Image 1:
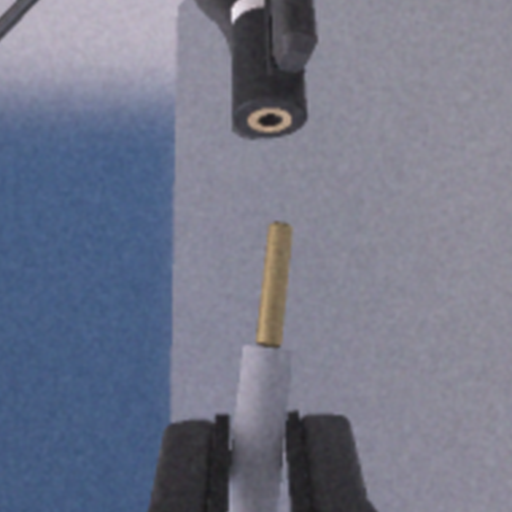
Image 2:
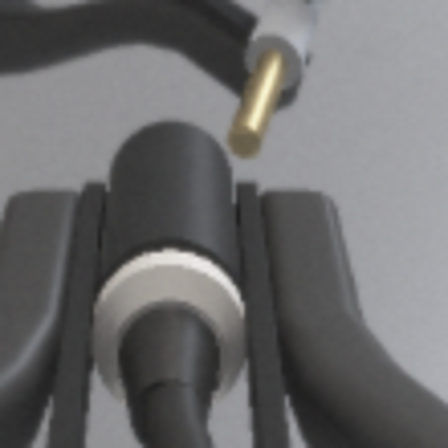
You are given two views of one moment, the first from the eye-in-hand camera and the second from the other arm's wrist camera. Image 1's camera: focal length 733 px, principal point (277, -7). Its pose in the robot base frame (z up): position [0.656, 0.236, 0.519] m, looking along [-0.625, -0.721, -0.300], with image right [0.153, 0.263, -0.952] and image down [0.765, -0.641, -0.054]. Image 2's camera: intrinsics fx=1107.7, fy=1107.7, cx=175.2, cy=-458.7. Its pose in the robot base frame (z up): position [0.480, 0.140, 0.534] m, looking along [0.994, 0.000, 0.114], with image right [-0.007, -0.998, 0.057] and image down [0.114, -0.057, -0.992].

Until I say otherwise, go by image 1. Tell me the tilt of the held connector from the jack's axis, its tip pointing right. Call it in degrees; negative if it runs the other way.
+9
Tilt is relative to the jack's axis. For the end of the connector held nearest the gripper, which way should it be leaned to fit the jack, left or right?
right
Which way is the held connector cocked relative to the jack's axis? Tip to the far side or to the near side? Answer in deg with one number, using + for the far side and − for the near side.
-14
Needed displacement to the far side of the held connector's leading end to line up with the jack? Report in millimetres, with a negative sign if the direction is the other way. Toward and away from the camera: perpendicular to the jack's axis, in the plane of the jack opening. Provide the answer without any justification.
-8.9
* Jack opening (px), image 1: (269, 120)
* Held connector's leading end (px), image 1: (281, 223)
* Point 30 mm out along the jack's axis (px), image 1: (278, 312)
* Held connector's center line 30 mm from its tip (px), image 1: (258, 442)
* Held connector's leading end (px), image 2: (242, 145)
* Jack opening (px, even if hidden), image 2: (170, 180)
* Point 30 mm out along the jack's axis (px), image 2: (171, 44)
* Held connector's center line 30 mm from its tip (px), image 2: (290, 17)
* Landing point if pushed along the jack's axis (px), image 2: (250, 220)
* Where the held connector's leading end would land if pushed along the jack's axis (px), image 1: (277, 146)
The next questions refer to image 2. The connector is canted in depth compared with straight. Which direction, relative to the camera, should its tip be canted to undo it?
Toward the camera
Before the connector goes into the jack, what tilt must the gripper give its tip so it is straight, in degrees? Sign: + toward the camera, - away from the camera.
+3°
